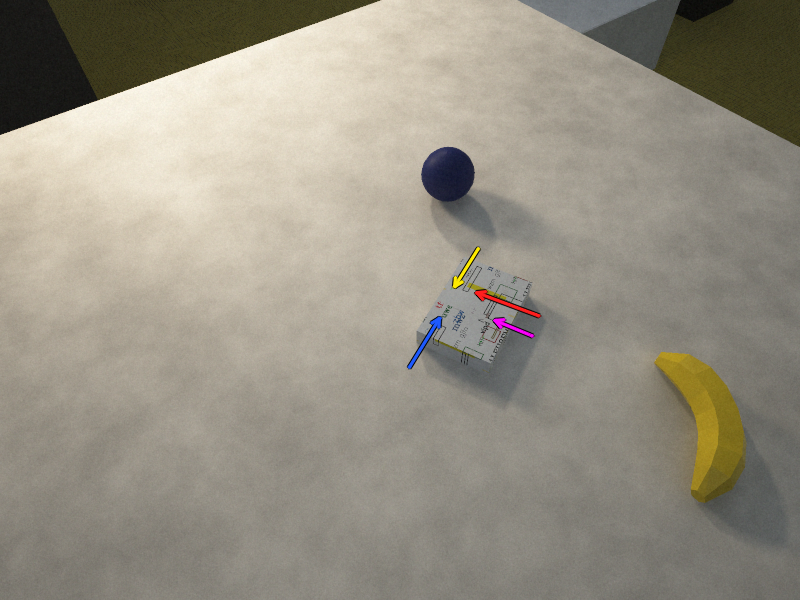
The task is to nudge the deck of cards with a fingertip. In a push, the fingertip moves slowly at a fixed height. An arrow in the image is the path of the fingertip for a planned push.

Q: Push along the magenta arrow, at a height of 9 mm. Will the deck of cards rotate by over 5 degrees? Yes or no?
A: No

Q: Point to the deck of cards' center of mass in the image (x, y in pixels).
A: [475, 312]
